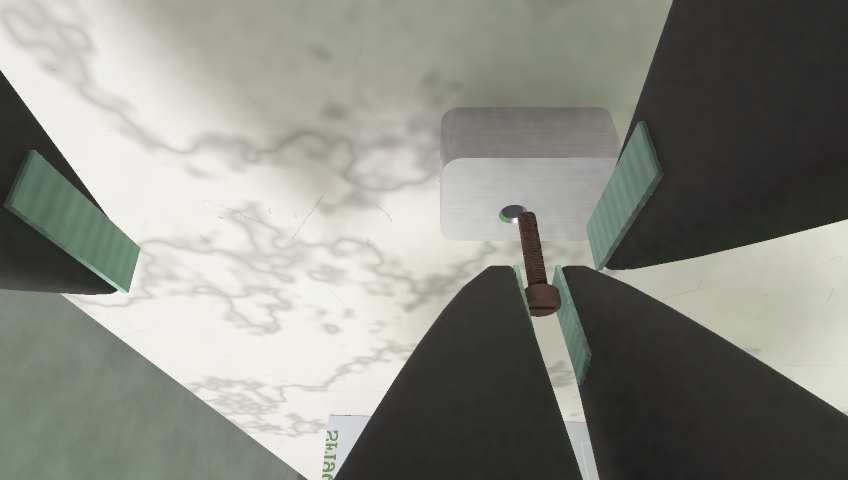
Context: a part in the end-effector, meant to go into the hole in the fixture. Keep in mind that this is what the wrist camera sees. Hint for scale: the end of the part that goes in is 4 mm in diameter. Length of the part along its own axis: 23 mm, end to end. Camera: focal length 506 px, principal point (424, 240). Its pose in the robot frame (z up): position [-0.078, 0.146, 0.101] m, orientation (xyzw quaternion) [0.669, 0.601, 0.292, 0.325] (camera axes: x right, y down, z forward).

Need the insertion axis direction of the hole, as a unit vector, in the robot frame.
[0.00, 0.00, -1.00]
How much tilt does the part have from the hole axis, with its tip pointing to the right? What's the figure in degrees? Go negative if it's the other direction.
0
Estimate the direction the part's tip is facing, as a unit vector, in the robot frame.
[0.00, 0.00, -1.00]
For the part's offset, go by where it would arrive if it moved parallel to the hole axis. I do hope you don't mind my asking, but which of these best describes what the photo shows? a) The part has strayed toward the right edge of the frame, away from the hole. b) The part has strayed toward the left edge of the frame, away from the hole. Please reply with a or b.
a
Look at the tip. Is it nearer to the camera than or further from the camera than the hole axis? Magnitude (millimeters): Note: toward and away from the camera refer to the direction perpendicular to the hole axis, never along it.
10 mm nearer
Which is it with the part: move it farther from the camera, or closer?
Move it farther from the camera, 10 mm.
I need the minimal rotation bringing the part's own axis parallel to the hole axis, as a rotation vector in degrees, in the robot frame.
[0, 0, 0]
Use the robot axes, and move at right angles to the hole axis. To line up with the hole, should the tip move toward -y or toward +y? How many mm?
1 mm -y
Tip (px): (526, 216)
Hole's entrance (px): (513, 214)
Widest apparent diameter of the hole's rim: 22 px
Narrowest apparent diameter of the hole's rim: 14 px
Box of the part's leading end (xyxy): [517, 210, 535, 222]
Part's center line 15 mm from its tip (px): (535, 273)
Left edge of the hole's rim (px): (502, 215)
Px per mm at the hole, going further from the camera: 2.6
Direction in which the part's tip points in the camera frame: [0.00, -0.79, 0.62]
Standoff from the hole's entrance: 10 mm
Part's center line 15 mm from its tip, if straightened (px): (535, 273)
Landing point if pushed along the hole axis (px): (521, 184)
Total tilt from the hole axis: 0°
